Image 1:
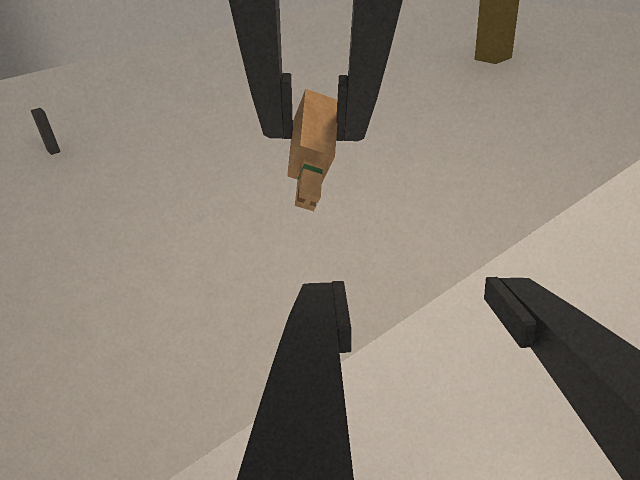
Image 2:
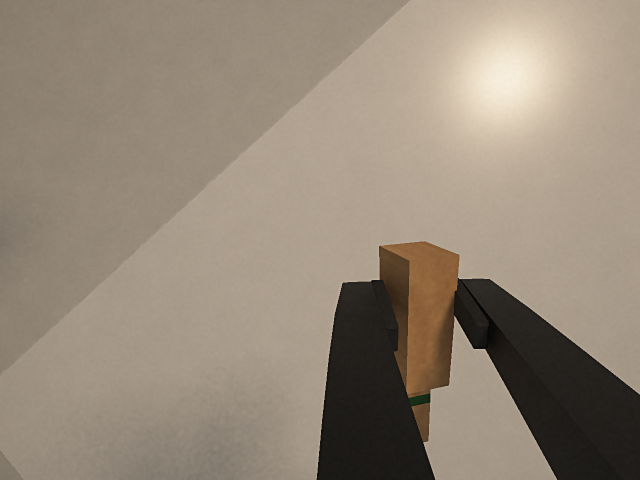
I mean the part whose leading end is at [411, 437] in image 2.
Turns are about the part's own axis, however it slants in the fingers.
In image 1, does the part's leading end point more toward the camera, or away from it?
toward

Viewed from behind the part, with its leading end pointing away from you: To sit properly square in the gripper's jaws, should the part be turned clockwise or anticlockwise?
clockwise
